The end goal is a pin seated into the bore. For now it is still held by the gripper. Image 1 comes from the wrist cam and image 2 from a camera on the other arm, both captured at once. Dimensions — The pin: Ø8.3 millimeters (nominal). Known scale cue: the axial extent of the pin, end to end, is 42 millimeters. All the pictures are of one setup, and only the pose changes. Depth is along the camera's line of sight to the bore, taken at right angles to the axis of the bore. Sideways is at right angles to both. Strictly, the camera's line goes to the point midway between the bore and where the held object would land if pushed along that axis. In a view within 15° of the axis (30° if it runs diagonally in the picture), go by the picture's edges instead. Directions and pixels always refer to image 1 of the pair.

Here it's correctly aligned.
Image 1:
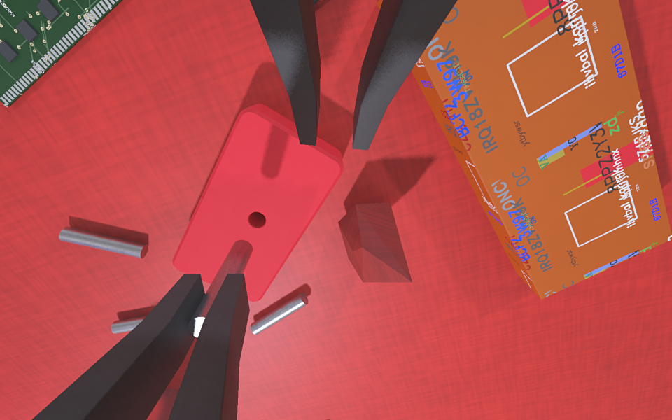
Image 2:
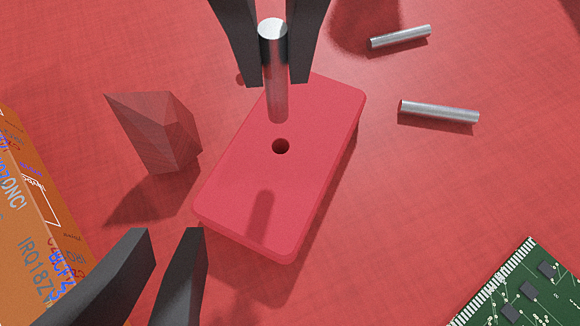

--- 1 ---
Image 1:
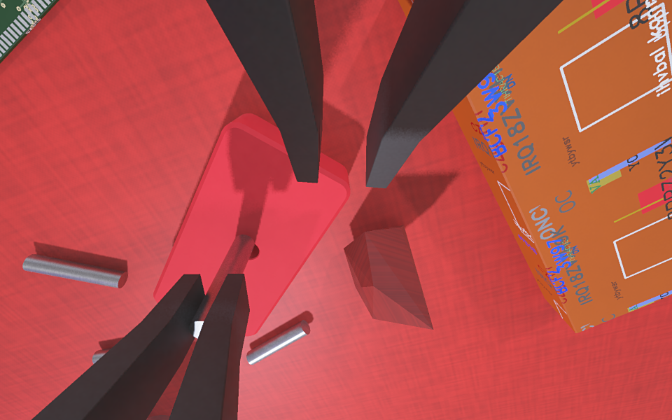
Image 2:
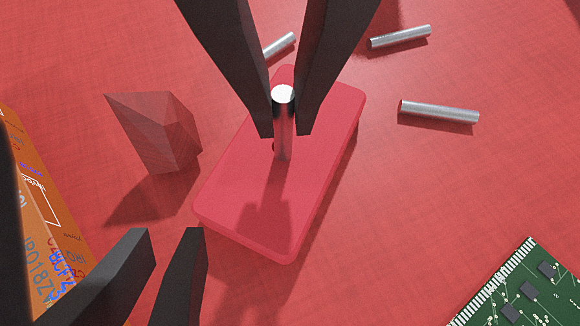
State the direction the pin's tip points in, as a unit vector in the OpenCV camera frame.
[0.01, -0.50, 0.86]

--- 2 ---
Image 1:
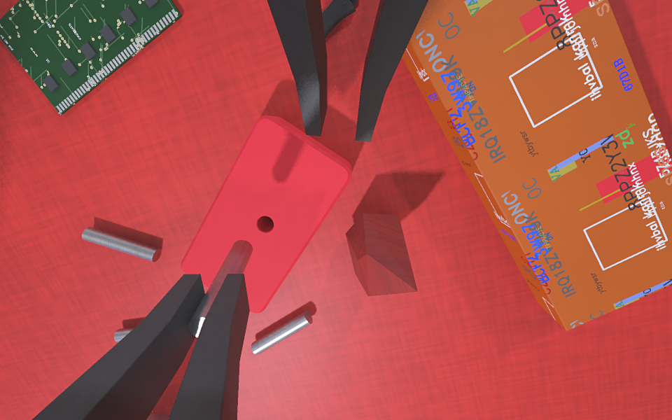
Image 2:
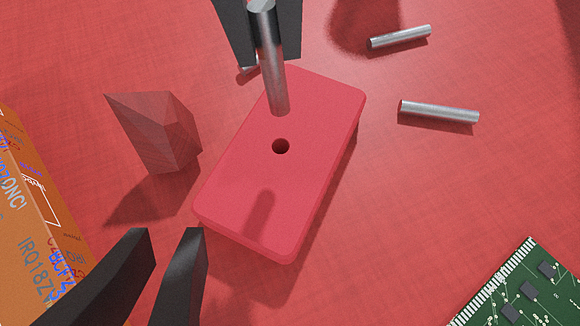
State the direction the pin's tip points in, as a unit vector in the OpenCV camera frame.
[-0.02, -0.42, 0.91]

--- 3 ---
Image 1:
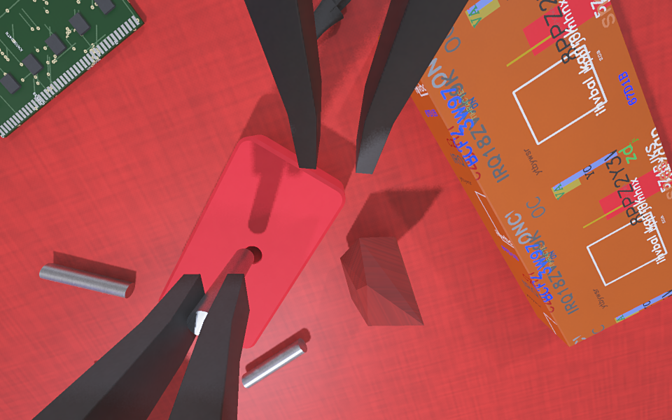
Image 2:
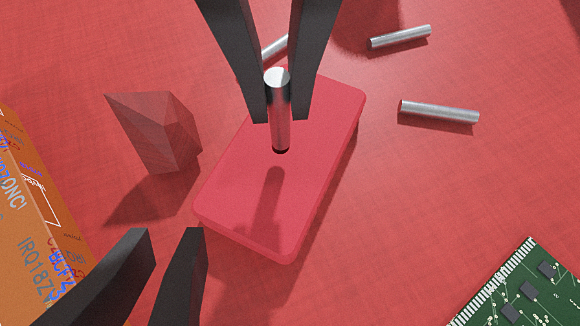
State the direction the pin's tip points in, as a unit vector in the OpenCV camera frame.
[-0.01, -0.29, 0.96]
